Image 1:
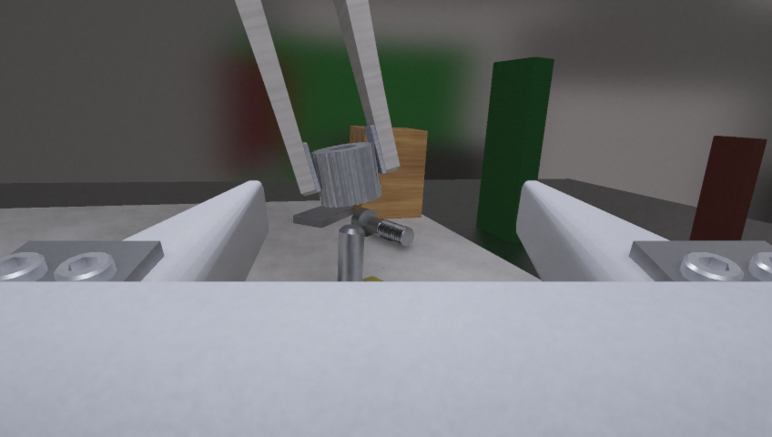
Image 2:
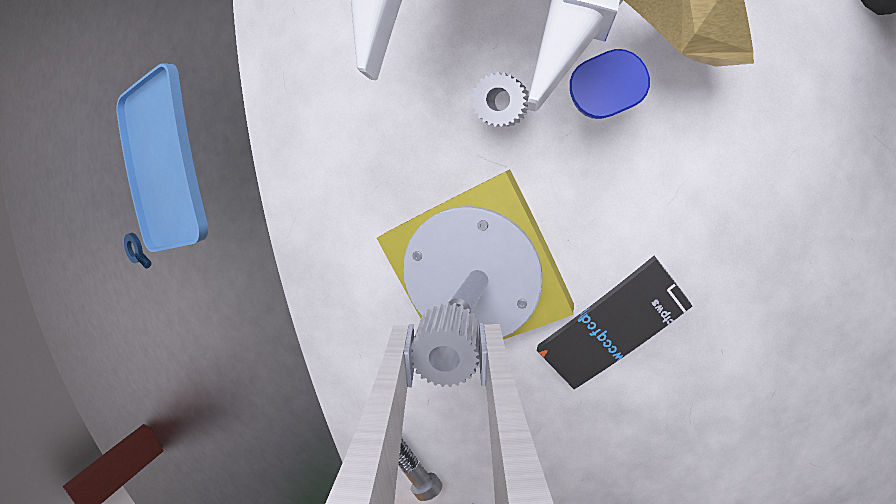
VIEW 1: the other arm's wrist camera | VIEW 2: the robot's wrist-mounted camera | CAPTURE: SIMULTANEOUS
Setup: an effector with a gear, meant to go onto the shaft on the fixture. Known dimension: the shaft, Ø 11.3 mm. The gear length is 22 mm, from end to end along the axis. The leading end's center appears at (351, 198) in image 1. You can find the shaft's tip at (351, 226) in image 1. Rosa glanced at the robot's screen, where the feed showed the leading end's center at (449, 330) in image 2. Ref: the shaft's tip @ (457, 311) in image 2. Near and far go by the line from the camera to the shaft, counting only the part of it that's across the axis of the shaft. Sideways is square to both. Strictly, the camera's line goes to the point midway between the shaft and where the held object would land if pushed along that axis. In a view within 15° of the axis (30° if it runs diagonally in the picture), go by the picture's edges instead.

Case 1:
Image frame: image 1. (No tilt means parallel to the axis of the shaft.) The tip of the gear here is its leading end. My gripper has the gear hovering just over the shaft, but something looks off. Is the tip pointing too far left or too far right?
Too far right.
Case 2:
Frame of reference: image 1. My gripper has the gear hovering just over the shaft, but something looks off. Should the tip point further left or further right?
Further left.
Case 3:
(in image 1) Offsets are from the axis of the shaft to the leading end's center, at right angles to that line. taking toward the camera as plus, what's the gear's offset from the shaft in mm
-4 mm
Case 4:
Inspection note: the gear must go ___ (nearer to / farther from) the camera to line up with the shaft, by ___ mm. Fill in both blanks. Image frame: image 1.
Nearer to, 4 mm
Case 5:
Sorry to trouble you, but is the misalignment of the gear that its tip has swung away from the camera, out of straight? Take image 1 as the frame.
Yes
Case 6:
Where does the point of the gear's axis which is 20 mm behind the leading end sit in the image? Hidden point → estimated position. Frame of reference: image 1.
(343, 153)
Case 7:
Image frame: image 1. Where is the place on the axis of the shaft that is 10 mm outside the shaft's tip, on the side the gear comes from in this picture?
(352, 204)
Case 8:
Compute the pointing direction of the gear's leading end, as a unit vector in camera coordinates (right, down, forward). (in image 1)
[0.15, 0.95, 0.28]
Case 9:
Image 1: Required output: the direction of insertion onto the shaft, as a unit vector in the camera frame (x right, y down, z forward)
[-0.05, 0.97, 0.24]
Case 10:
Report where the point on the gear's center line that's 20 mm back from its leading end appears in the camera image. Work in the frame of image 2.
(444, 355)
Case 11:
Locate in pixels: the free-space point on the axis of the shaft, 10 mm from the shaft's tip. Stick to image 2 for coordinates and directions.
(450, 321)
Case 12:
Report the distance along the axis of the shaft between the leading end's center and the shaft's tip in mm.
12 mm
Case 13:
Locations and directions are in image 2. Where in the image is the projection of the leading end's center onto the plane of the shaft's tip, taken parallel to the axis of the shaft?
(457, 318)
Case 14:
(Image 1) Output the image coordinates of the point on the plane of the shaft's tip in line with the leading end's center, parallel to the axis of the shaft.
(350, 224)
